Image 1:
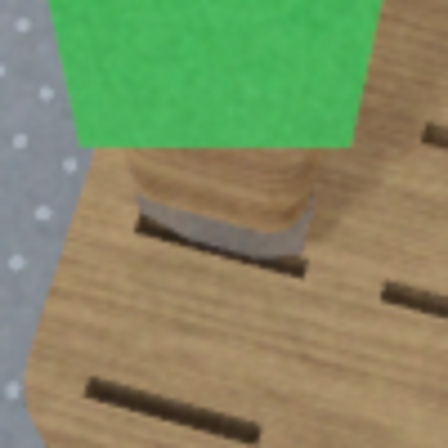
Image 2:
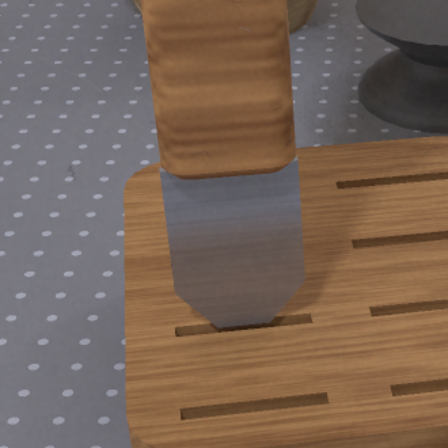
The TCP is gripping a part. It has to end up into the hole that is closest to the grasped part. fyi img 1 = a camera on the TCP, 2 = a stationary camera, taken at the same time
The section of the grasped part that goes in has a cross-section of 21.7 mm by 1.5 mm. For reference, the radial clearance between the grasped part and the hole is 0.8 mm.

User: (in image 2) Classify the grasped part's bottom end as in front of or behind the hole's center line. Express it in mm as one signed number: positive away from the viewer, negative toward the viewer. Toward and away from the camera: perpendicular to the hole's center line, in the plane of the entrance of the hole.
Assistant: 0.0
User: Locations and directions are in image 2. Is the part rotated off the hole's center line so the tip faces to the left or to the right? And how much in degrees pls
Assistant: 0°
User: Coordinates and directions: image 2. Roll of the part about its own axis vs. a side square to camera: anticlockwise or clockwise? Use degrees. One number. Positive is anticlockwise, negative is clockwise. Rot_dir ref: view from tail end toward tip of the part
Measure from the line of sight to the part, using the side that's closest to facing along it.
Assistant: 1
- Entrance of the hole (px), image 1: (221, 245)
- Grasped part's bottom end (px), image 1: (221, 245)
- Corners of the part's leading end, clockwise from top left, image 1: (189, 233), (254, 251), (253, 256), (188, 238)
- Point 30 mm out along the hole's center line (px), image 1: (222, 176)
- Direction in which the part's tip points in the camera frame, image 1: [0.00, 0.35, 0.94]
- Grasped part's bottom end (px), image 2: (243, 324)
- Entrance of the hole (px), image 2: (244, 324)
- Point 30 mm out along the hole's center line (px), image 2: (229, 170)
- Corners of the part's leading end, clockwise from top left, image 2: (217, 325), (269, 320), (270, 322), (217, 327)
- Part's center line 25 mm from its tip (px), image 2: (232, 196)
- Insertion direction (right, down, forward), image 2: [0.00, 0.82, 0.57]
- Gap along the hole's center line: 0.2 mm
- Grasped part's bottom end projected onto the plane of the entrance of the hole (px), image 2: (243, 324)
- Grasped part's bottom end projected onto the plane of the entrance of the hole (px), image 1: (221, 245)
